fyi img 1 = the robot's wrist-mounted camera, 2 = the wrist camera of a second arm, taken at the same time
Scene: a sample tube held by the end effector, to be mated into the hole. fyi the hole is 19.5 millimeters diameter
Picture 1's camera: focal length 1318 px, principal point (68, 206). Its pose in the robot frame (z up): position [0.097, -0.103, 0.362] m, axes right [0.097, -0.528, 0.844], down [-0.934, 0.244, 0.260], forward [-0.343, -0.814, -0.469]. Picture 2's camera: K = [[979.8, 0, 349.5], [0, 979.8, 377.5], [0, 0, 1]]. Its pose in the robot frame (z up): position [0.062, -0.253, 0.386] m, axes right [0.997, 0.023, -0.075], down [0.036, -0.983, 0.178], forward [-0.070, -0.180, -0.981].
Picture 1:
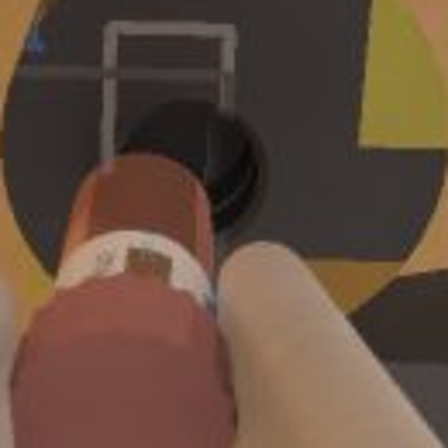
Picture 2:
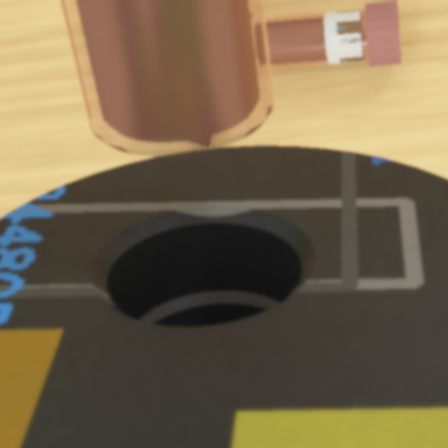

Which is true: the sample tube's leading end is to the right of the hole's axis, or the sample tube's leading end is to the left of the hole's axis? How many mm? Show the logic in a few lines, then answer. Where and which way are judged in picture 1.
Tip at (142, 214), hole at (187, 178)
Gap along the axis ≈ 11.9 mm
Pushed straight in, it lands at (142, 184)
Its miss has a component of 45.9 px to the left
Scale that way ≈ 7.31 px/mm
Offset = 45.9 / 7.31 = 6.3 mm
Answer: Left, 6.3 mm
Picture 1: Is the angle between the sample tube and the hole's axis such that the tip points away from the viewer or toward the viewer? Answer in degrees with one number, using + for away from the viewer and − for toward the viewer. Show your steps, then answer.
If it were straight, the sample tube would be seen about 20° from end-on
It's seen about 23° from end-on
Its rear end leans 23 - 20 = 3° away from the viewer, so its tip points toward the viewer
Answer: -3
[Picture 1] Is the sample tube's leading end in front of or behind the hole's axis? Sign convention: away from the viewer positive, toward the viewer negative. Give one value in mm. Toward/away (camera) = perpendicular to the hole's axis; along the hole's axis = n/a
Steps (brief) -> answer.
Picture 1: tip at (142, 214), hole at (187, 178)
Picture 2: tip at (184, 121), hole at (203, 260)
Let g be the gap along the axis, d the offset away from picture 1's camera, and s the offset to the right in picture 1
s ≈ -6.3 mm
In picture 1 it looks 4.1 mm out along the axis: 0.32 g + 0.95 d + 0.05 s = 4.1
In picture 2 it looks 13.4 mm out along the axis: 0.85 g + 0.05 d - 0.53 s = 13.4
Solving: g = 11.8 mm, d = 0.7 mm
Answer: +0.7
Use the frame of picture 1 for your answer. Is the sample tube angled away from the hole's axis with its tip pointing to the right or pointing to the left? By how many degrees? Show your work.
Tip at (142, 214)
50 mm back along its center line: (119, 421)
If it were straight, that would be at (142, 399)
The difference has a component of 24.6 px to the left
At about 10.66 px/mm, that's 24.6 / 10.66 = 2.3 mm
Its rear end leans asin(2.3 / 50) = 3° that way, so its tip points to the right
Answer: Right, 3°
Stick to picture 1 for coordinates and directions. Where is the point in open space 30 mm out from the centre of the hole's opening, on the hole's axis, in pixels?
(196, 260)
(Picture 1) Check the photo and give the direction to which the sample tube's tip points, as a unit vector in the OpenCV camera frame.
[0.09, -0.39, 0.92]
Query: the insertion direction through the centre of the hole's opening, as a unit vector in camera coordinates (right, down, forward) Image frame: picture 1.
[0.05, -0.34, 0.94]
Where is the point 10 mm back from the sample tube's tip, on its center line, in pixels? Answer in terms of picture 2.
(165, 15)
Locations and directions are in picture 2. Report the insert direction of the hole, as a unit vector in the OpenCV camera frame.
[0.02, 0.77, 0.63]
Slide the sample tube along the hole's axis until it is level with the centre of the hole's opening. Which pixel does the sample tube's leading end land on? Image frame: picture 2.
(198, 228)
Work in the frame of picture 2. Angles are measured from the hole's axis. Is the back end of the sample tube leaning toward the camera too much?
No
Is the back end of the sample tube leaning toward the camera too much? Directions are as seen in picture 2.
No
